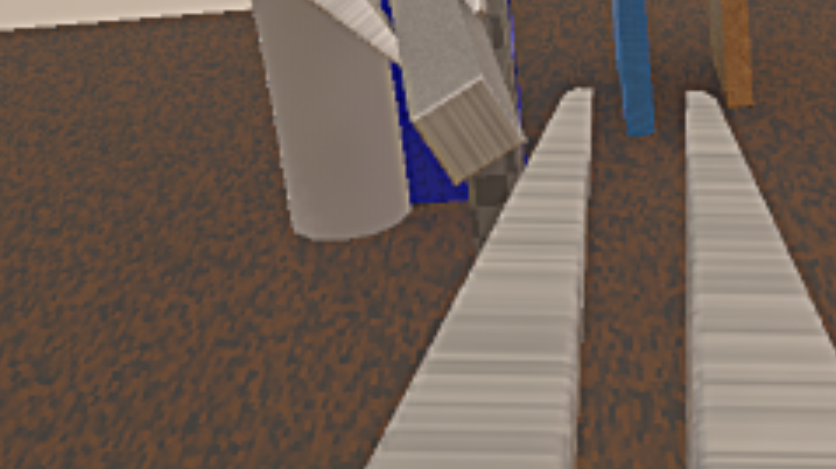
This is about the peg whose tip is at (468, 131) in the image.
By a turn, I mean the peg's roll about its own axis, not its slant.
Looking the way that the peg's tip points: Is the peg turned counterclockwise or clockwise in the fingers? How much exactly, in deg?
9° counterclockwise

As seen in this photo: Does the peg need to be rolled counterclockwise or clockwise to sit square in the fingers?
counterclockwise

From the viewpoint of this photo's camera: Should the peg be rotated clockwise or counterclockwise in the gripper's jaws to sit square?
counterclockwise

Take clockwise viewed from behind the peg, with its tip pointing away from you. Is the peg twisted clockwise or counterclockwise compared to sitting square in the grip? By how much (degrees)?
9° counterclockwise
